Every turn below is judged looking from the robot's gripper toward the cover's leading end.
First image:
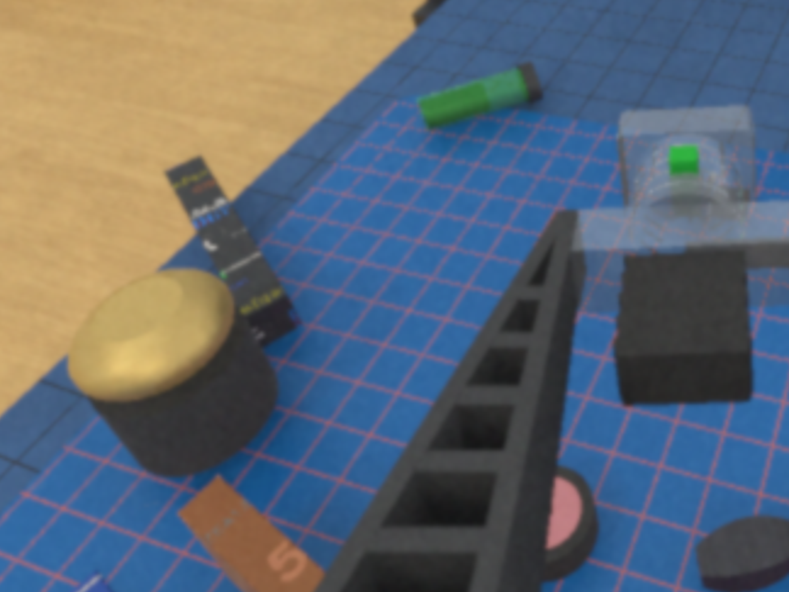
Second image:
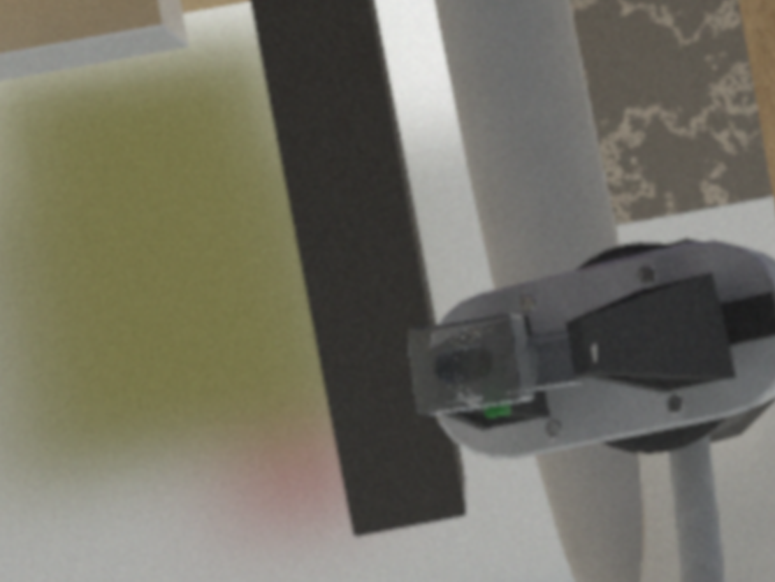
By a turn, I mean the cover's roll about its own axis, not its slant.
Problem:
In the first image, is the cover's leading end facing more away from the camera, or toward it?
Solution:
Away

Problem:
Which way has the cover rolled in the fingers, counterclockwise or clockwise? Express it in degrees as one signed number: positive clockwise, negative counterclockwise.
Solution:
-3
